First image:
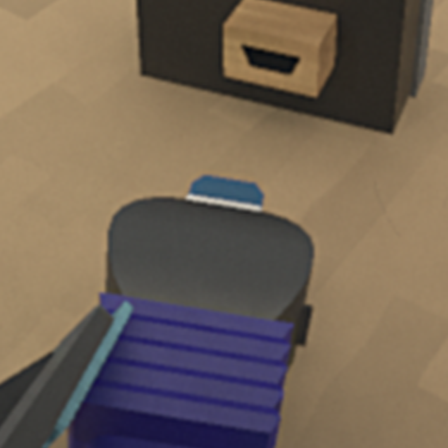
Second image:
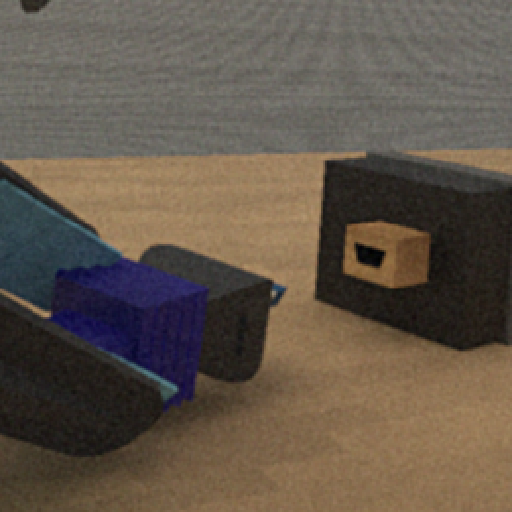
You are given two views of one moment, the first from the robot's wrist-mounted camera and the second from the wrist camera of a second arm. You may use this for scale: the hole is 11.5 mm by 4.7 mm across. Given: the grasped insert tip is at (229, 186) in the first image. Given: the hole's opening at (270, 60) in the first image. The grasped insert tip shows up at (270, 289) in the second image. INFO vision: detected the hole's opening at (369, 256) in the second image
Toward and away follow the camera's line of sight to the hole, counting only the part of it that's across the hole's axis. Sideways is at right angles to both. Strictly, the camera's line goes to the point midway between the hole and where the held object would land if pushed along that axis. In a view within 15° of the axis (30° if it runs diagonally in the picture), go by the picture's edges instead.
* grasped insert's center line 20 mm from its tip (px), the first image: (206, 287)
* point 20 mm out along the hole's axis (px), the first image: (227, 126)
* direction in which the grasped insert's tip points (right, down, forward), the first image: [0.09, -0.53, 0.85]
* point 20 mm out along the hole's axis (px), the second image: (299, 267)
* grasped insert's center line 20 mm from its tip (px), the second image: (201, 310)
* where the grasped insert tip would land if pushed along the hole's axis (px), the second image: (381, 270)
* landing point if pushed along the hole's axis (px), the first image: (294, 77)
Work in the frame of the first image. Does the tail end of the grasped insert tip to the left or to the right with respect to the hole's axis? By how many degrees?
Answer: 13° right
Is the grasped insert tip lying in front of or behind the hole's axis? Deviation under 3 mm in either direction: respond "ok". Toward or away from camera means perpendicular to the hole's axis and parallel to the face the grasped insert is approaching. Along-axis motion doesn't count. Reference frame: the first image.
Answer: ok
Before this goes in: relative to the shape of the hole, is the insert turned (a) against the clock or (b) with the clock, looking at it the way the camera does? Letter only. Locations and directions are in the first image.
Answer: b
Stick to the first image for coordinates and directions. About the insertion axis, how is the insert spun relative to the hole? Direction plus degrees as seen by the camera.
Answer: CW 6°
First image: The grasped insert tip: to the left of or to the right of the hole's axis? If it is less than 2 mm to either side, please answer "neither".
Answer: right
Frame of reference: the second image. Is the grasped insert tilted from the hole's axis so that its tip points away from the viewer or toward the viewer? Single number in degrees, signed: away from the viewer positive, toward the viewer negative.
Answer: 12
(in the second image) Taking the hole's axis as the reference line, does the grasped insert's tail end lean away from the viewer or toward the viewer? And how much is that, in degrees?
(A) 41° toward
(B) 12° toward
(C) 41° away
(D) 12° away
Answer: B
